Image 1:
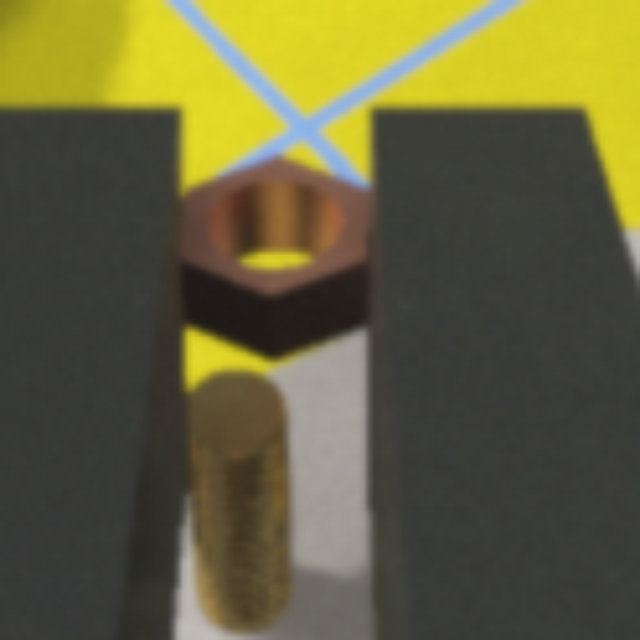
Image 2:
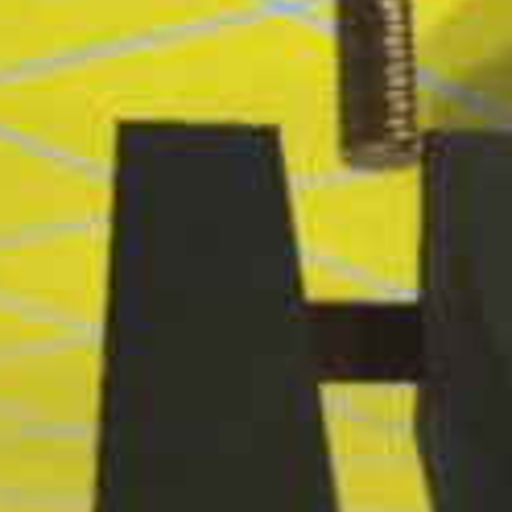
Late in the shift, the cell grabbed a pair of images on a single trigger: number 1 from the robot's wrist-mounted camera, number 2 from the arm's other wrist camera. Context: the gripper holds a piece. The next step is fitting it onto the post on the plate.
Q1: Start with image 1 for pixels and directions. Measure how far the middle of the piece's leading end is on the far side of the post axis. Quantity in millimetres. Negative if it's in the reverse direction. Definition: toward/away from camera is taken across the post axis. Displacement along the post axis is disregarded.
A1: 1.5
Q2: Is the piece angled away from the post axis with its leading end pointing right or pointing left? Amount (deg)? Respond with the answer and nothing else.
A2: 0°
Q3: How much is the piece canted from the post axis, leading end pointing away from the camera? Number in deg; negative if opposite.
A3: -14
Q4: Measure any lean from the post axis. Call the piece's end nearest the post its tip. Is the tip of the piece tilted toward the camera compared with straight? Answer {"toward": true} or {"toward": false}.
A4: {"toward": true}
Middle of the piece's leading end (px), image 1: [277, 295]
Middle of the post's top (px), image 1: [235, 410]
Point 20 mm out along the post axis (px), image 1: [225, 199]
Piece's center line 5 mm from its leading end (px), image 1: [275, 224]
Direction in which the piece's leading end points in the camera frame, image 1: [0.02, 0.75, 0.66]
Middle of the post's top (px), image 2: [379, 161]
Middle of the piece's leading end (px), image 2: [347, 300]
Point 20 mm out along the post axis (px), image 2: [391, 470]
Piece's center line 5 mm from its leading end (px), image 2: [349, 379]
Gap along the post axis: 9.1 mm
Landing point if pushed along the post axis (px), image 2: [342, 166]
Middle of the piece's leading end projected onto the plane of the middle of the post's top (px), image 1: [279, 386]
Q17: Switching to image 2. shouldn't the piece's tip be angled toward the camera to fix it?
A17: no
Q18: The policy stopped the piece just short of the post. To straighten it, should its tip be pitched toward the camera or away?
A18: Its tip should be pitched away from the camera.
